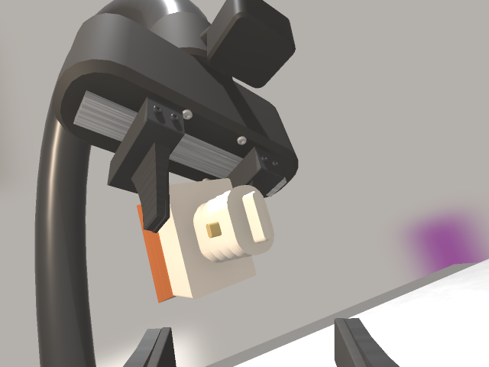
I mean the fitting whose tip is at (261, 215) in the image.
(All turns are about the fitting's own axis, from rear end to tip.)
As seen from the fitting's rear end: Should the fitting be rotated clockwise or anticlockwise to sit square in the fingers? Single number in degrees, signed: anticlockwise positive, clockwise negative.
23.5
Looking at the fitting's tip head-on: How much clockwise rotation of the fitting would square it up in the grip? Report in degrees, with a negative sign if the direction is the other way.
23.5
